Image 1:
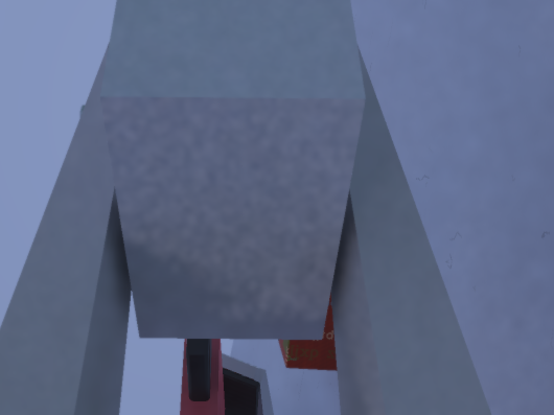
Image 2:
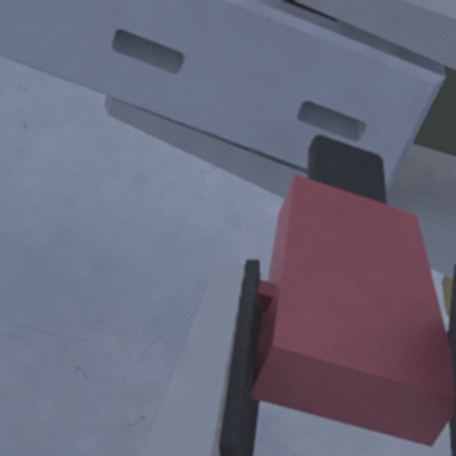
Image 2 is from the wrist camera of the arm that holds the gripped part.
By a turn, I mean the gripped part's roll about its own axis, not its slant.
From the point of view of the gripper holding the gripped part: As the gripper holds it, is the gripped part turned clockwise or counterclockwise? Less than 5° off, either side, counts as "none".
Clockwise
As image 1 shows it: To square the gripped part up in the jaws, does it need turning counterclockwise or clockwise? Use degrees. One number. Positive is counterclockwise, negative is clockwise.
-21
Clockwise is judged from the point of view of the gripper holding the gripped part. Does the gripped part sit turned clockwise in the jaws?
Yes
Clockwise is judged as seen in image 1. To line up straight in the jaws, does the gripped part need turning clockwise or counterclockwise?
Clockwise
